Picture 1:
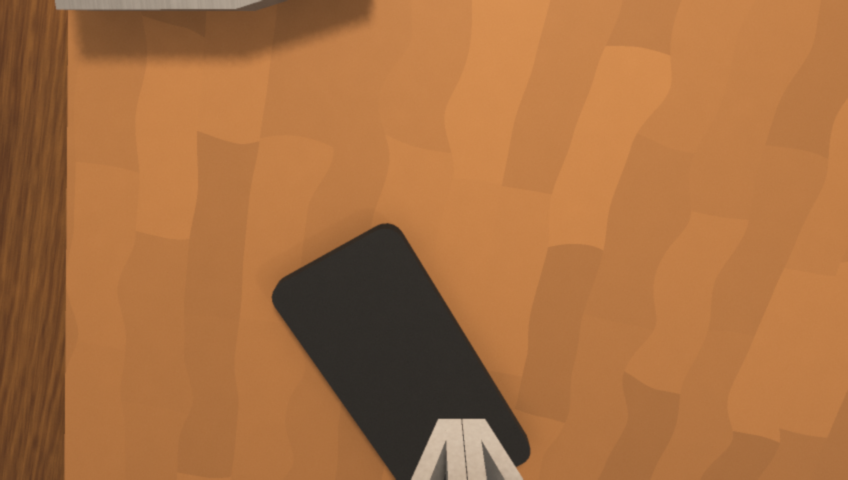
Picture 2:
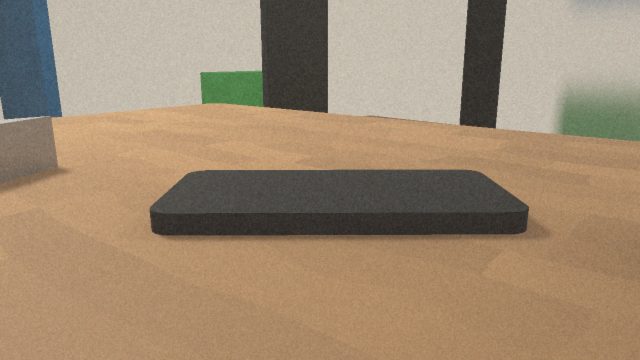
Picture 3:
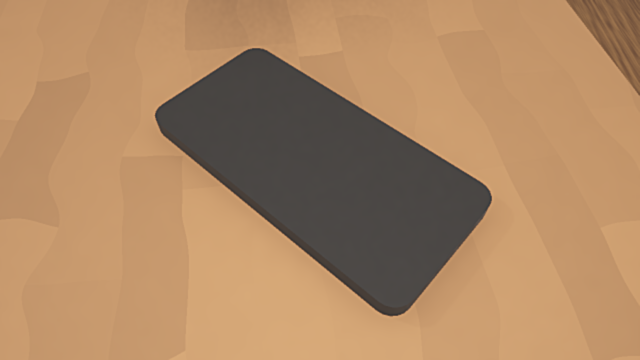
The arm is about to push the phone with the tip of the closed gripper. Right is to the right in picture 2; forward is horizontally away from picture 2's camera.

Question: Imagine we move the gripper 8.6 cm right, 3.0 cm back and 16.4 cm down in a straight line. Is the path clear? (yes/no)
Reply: no
